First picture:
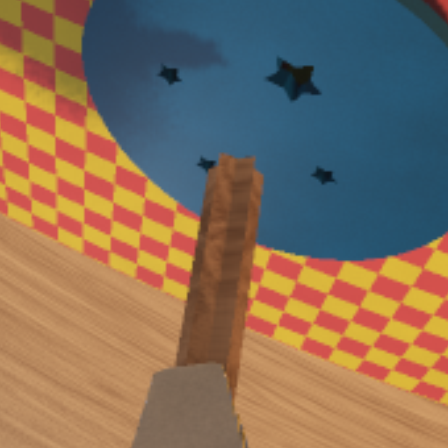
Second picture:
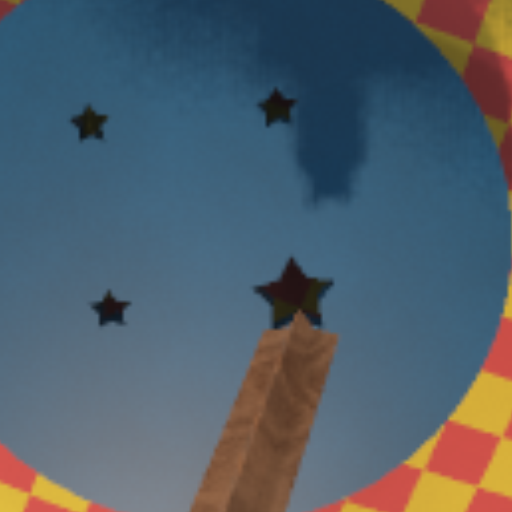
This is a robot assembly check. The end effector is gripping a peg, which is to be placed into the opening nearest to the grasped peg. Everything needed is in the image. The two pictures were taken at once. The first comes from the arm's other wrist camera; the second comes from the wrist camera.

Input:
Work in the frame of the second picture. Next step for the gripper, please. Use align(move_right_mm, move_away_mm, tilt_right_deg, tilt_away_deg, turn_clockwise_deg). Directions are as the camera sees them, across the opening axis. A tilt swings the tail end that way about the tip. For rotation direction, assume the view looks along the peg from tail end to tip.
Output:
align(-1.4, 1.8, 9, -14, -4)
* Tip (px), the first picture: (237, 165)
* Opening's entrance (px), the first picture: (293, 80)
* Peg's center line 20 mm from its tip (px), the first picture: (223, 258)
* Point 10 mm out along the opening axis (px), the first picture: (277, 112)
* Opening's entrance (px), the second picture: (294, 297)
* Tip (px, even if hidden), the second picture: (302, 340)
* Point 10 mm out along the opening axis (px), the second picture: (293, 316)
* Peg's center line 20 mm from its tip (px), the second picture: (273, 424)
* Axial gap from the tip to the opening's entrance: 26.6 mm
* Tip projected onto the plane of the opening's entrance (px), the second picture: (304, 286)
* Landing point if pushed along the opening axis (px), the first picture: (284, 74)
